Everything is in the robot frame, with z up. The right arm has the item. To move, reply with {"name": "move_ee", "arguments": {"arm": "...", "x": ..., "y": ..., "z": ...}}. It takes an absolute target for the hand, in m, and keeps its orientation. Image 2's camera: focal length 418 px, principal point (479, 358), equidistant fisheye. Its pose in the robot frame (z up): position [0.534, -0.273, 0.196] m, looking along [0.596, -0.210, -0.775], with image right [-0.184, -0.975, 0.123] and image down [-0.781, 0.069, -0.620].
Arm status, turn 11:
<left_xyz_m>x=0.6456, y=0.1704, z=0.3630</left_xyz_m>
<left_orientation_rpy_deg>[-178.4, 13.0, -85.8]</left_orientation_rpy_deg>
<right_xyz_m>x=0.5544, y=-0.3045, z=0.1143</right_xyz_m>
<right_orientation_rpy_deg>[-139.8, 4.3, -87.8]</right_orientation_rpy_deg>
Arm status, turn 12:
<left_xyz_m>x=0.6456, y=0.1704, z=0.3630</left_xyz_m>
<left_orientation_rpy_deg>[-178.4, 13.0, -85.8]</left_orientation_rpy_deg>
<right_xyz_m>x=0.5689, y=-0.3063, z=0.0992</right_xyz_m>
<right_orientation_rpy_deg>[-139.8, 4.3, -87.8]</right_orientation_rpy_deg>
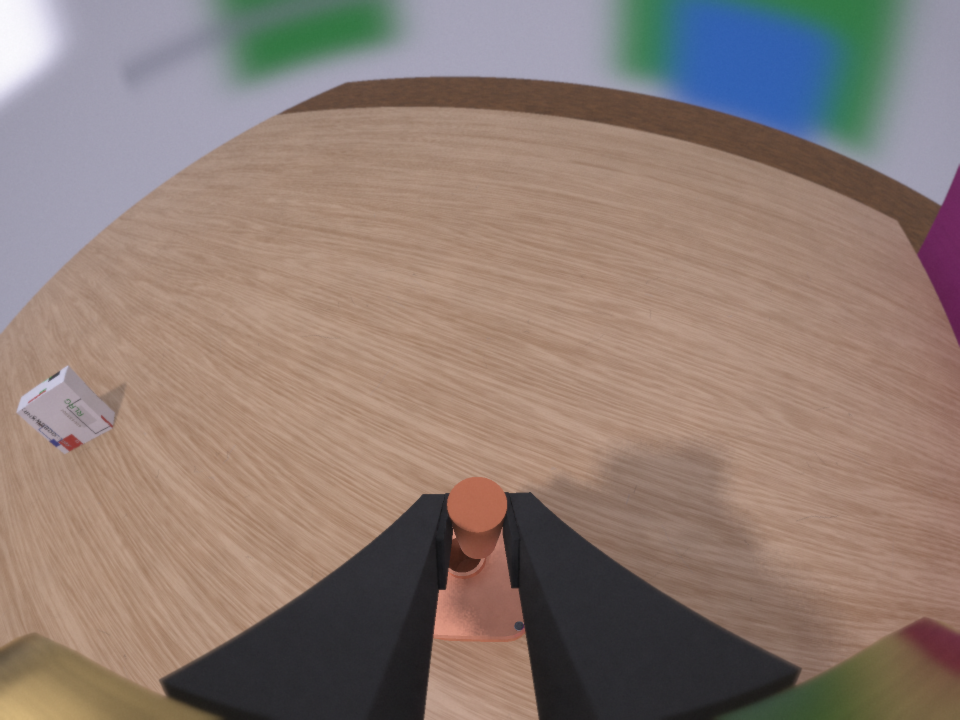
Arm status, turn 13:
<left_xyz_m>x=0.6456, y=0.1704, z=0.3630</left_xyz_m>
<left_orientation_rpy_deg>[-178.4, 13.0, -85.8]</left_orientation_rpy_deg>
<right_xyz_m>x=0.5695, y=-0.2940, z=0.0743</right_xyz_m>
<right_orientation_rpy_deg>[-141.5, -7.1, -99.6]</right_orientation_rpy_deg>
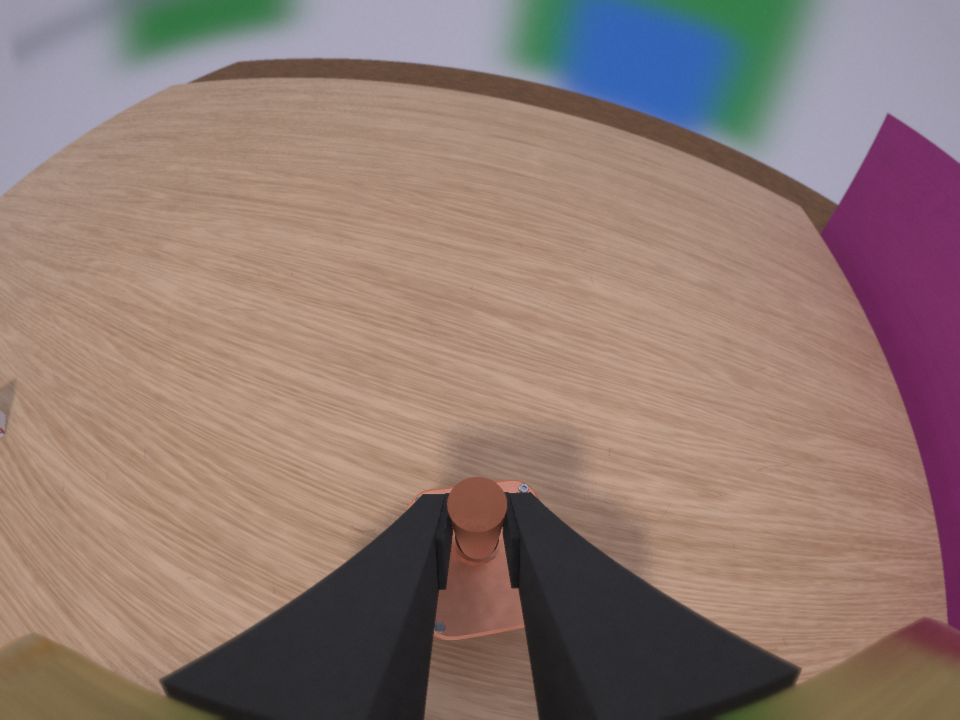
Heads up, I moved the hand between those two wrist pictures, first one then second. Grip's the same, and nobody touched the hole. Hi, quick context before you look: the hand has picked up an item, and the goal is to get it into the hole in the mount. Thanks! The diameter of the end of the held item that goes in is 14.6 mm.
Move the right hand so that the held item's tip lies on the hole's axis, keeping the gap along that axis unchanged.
{"name": "move_ee", "arguments": {"arm": "right", "x": 0.5714, "y": -0.2943, "z": 0.0743}}

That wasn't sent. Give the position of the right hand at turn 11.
x=0.5544, y=-0.3045, z=0.1143

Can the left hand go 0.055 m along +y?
{"name": "move_ee", "arguments": {"arm": "left", "x": 0.6456, "y": 0.2254, "z": 0.3630}}
